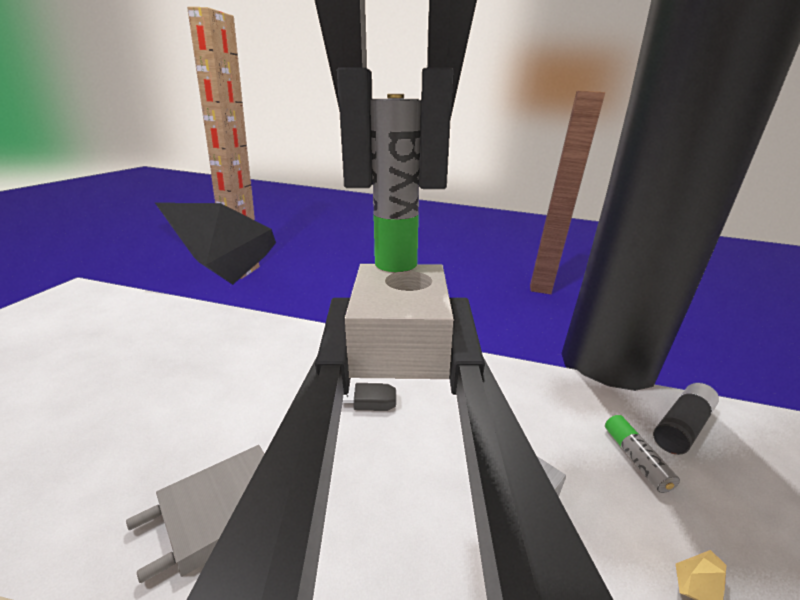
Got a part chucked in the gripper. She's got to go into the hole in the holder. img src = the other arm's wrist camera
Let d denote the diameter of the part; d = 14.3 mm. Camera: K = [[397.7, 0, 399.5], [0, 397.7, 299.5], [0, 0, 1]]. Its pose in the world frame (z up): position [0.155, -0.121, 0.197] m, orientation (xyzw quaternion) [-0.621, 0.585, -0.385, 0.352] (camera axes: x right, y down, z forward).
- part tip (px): (396, 264)
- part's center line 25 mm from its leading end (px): (395, 189)
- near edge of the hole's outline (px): (408, 290)
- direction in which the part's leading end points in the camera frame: [0.00, 0.89, 0.46]
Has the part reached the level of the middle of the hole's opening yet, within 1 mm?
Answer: yes
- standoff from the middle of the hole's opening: 0 mm
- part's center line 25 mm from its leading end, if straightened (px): (395, 189)
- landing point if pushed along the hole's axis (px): (396, 265)
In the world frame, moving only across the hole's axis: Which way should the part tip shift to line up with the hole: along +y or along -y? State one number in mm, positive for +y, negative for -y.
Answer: -4
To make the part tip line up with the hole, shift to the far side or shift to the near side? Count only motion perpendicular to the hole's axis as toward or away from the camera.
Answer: near side
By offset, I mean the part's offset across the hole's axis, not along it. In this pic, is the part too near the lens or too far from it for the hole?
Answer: Too far
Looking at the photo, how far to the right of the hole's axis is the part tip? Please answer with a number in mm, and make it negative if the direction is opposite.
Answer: -4
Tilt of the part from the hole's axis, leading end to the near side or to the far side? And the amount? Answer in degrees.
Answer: 0 degrees
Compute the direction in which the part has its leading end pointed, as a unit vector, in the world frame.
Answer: [0.00, -0.06, -1.00]
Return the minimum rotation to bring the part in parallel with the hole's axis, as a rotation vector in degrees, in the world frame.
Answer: [0, 0, 0]
